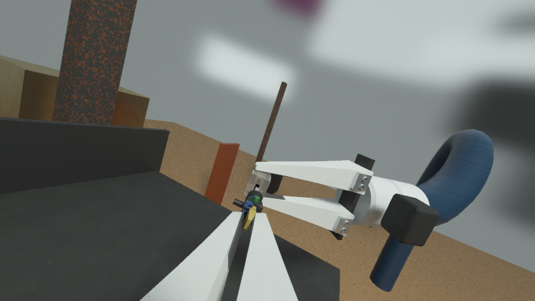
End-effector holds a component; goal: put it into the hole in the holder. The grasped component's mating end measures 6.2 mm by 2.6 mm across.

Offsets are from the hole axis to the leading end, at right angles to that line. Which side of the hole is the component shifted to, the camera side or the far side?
The camera side, 1.5 mm.
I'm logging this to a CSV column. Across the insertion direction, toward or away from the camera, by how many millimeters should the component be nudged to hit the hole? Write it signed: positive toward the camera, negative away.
-1.5
